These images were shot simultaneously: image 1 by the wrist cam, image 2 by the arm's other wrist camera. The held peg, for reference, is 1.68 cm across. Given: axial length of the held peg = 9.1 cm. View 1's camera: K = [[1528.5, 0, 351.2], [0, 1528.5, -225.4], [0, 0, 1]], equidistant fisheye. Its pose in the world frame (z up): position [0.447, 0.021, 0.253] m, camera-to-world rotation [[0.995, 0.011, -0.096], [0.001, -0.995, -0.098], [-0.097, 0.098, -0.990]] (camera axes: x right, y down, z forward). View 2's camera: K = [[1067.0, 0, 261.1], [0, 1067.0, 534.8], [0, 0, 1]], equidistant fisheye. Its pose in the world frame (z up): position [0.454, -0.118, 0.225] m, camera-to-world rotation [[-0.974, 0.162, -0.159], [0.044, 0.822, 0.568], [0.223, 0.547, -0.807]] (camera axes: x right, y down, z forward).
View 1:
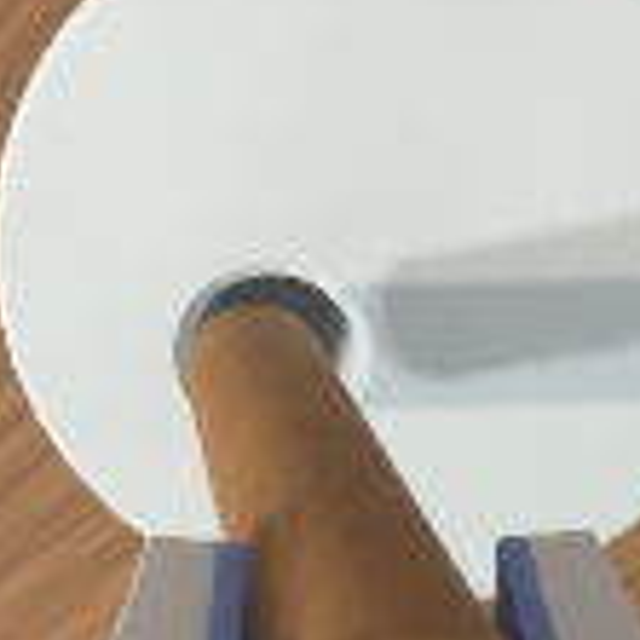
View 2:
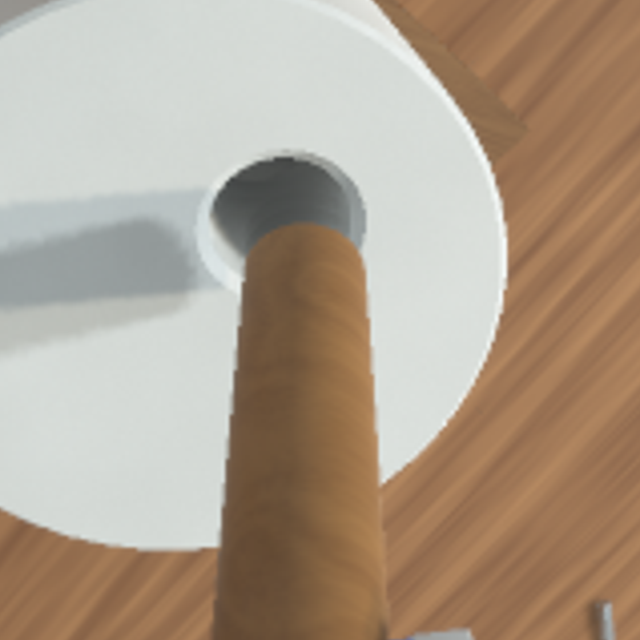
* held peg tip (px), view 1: (255, 372)
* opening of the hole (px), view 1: (272, 356)
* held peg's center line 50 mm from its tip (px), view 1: (318, 524)
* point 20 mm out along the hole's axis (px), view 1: (269, 414)
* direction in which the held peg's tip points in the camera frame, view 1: [-0.17, 0.11, 0.98]
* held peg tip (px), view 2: (304, 275)
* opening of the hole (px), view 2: (281, 228)
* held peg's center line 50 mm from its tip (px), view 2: (301, 543)
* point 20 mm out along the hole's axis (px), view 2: (299, 295)
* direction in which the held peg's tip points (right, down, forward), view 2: [0.04, -0.73, 0.69]
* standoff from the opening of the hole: 11 mm
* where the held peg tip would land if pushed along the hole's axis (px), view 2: (294, 239)
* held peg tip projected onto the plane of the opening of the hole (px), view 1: (257, 341)
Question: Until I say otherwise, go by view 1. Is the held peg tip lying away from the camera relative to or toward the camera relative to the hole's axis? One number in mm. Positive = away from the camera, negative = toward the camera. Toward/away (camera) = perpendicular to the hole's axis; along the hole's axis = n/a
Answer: -2
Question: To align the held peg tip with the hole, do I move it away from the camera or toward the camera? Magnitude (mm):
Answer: away, 2 mm
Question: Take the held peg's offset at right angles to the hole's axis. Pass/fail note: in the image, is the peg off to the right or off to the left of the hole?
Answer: Off to the left
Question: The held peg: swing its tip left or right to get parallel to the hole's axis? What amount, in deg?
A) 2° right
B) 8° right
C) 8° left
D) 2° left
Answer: B
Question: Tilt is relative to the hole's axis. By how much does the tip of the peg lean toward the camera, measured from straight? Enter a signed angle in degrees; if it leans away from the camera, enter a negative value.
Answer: -5°
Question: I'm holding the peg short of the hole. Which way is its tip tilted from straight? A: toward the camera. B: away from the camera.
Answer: B
